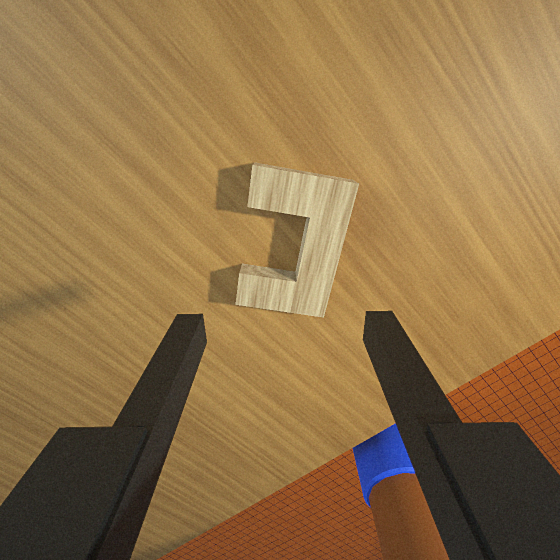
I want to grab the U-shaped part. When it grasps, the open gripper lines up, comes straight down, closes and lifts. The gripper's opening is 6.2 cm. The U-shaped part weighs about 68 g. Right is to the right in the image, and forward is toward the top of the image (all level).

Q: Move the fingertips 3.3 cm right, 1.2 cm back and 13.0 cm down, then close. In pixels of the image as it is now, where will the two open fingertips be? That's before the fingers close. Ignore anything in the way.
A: (285, 247) and (364, 246)

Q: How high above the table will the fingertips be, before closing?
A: 0.7 cm

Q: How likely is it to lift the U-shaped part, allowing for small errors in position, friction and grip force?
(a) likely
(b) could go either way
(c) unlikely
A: a

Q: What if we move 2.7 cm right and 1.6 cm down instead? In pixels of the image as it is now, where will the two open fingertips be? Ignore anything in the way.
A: (274, 307) and (416, 304)

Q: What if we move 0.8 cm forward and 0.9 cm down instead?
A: (208, 297) and (360, 295)

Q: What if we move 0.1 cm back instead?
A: (205, 328) and (363, 325)

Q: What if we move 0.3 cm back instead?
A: (206, 334) and (362, 331)
